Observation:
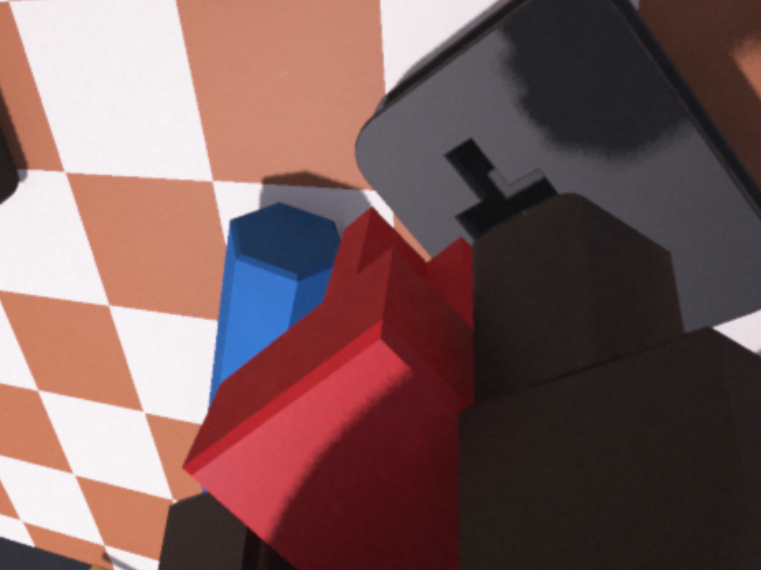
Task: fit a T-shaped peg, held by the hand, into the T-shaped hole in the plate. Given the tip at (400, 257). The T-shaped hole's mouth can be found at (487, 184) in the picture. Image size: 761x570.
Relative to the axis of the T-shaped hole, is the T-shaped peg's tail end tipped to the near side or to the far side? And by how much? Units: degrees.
12° to the near side
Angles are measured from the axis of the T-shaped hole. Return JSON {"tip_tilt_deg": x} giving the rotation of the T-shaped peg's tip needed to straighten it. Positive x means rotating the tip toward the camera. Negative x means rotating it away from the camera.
{"tip_tilt_deg": 12}
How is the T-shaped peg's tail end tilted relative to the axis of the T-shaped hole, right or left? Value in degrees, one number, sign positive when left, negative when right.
-8
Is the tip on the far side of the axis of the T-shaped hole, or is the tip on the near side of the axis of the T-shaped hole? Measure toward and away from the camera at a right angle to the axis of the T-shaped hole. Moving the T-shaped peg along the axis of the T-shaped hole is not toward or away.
near side
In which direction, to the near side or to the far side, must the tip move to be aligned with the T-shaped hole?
far side
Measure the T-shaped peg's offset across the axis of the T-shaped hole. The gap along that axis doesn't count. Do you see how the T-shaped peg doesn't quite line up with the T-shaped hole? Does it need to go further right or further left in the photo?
It needs to go further right.
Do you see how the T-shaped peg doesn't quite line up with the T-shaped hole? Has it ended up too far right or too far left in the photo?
It's ended up too far left.
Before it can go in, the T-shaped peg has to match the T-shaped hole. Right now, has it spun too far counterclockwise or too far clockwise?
counterclockwise
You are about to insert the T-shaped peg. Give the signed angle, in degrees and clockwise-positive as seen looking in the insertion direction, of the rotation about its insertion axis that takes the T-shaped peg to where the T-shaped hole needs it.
+4°
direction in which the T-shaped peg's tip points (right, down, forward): [0.21, -0.45, 0.87]
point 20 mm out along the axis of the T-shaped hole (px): (470, 233)
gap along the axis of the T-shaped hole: 43.9 mm
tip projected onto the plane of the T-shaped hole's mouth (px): (453, 143)
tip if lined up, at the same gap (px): (444, 306)
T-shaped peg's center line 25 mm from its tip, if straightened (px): (356, 352)
